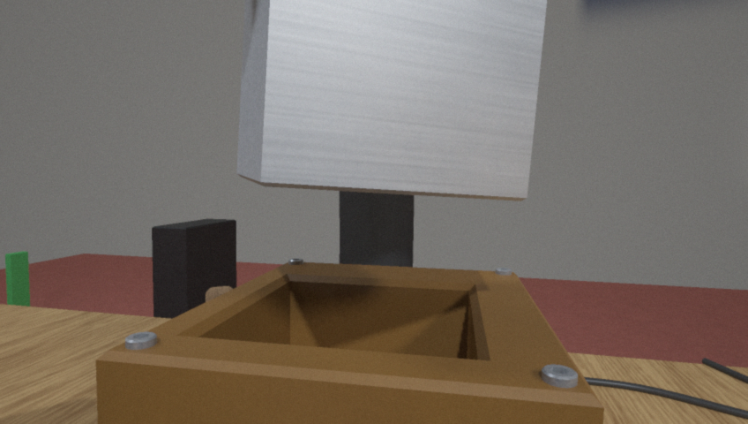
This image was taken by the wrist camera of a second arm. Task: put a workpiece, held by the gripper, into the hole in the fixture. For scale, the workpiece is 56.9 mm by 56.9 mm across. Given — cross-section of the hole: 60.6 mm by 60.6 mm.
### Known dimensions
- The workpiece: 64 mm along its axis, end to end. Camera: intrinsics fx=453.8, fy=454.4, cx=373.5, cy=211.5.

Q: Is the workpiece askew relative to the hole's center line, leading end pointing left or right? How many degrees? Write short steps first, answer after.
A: Leading end at [361, 187]
30 mm back along its center line: [369, 66]
If it were straight, that would be at [362, 66]
The difference has a component of 7.0 px right
At about 4.01 px/mm, that's 7.0 / 4.01 = 1.7 mm
Its top leans asin(1.7 / 30) = 3° that way, so its leading end points left
Answer: left, 3°

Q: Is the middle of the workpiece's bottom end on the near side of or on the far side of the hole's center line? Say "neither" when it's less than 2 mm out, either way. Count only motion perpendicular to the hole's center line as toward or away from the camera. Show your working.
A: Leading end at [361, 187], hole at [357, 304]
Gap along the axis ≈ 31.4 mm
Pushed straight in, it lands at [359, 308]
Its miss has a component of 4.4 px to the near side
Scale that way ≈ 1.06 px/mm
Offset = 4.4 / 1.06 = 4.2 mm
Answer: near side

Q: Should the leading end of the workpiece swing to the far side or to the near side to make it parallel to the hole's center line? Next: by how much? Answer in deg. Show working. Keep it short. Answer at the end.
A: If it were straight, the workpiece would be seen about 89° from end-on
It's seen about 88° from end-on
Its top leans 89 - 88 = 1° to the near side, so its leading end points to the far side
Answer: near side, 1°

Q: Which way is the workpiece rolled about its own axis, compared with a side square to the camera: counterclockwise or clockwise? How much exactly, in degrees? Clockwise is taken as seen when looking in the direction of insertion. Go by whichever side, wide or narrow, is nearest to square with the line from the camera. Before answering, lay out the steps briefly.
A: Across its leading end, its midline runs from [249, 180] to [455, 192]
Square to the camera, that would run from [251, 179] to [468, 194]
So it's rolled about 19° counterclockwise
Answer: counterclockwise, 19°

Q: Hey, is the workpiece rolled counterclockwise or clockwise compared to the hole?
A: counterclockwise
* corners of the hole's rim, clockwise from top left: [189, 333], [290, 275], [469, 284], [479, 356]
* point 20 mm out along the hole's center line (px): [358, 229]
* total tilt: 3°
